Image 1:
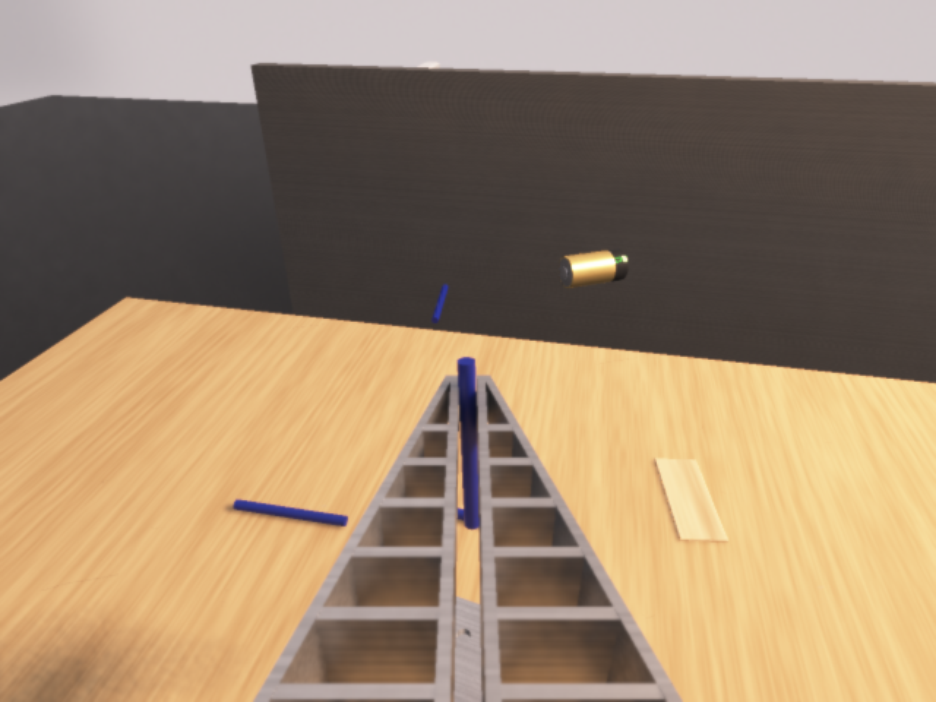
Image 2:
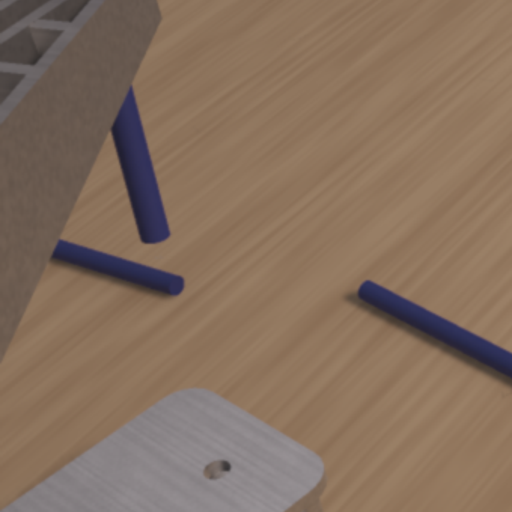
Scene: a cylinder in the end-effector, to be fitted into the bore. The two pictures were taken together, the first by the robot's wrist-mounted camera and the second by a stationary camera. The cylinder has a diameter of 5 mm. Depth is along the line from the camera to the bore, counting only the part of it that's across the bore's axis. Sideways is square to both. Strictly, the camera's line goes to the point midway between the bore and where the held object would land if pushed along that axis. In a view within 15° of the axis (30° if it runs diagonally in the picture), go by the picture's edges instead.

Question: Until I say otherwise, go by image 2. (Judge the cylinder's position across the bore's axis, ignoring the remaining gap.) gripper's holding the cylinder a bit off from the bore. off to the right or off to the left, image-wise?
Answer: to the right
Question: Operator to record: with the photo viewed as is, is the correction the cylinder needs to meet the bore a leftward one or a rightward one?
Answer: Leftward
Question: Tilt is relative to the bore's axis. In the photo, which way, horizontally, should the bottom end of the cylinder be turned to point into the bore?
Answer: Right
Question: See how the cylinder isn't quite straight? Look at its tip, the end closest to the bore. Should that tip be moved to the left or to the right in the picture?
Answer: Right
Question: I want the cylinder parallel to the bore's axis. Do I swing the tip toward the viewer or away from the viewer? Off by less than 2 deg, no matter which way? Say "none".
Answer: Away
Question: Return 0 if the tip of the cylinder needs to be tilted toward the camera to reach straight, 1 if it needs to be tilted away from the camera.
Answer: 1
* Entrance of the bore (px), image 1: (463, 635)
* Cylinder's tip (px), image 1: (472, 524)
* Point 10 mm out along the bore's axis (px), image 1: (463, 618)
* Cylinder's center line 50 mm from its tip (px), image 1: (466, 379)
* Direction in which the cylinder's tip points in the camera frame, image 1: [0.03, 0.91, 0.42]
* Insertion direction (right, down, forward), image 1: [0.00, 0.85, 0.53]
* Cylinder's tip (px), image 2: (155, 236)
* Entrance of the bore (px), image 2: (217, 469)
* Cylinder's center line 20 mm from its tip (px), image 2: (127, 130)
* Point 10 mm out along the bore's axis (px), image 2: (203, 431)
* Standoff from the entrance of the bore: 55 mm
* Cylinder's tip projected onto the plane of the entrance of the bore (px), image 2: (233, 466)
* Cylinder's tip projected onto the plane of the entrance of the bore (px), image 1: (471, 631)
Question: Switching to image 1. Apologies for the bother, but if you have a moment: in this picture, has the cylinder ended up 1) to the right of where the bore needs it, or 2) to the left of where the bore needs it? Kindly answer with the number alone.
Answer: 1
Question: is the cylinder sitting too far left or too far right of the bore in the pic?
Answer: too far right
